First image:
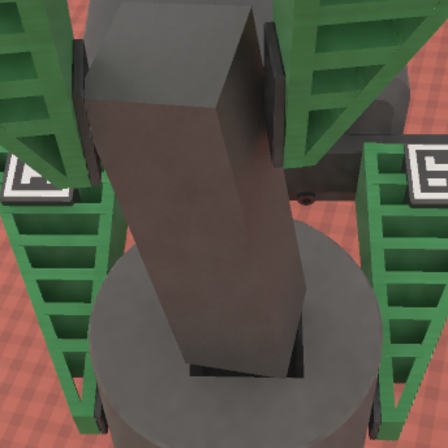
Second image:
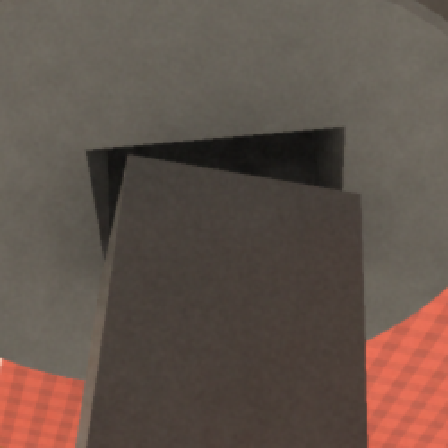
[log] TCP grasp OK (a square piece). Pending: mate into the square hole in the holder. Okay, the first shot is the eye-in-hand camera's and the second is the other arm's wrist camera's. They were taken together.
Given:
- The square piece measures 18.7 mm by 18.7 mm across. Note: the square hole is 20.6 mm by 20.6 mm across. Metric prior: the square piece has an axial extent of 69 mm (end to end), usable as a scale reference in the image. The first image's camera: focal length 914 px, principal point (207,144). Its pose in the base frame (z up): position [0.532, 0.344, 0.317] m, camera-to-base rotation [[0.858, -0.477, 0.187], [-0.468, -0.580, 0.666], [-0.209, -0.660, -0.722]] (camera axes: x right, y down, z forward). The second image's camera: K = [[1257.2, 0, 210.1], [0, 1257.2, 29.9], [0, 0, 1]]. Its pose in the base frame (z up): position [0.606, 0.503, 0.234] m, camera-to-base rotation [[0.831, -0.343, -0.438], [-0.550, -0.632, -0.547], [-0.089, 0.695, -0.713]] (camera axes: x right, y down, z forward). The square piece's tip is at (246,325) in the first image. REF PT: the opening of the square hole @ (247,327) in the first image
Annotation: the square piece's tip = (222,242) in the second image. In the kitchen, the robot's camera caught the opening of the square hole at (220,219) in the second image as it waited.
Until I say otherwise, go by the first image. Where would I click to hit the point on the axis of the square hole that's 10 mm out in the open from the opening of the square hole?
(246,297)

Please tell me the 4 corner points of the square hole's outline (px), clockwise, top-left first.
(194,280), (300,281), (304,378), (189,376)

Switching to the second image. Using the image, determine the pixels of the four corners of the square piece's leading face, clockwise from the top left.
(128,154), (361,193), (305,319), (99,287)

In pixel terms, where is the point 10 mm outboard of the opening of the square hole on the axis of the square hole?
(231,320)

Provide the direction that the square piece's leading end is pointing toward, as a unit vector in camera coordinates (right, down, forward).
[0.06, -0.70, 0.71]

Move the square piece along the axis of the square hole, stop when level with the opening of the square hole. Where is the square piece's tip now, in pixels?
(221,225)

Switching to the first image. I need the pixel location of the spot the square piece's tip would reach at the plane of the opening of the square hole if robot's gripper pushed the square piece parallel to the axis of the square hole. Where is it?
(247,330)

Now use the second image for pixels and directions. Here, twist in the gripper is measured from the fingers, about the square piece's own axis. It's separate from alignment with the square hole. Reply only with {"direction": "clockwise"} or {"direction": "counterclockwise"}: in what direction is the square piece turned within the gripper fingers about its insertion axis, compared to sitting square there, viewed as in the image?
{"direction": "clockwise"}

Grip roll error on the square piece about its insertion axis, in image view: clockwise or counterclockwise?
clockwise

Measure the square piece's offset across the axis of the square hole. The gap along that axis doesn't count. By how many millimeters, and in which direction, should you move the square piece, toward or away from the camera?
0.8 mm toward the camera

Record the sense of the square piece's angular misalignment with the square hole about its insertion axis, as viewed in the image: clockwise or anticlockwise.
clockwise

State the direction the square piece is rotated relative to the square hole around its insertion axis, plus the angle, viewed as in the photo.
clockwise, 13°

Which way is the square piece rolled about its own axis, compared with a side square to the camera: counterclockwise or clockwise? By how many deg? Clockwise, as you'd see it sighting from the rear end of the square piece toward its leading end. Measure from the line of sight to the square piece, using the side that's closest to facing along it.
9° clockwise

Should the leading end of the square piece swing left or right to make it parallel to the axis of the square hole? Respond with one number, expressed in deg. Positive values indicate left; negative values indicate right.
8
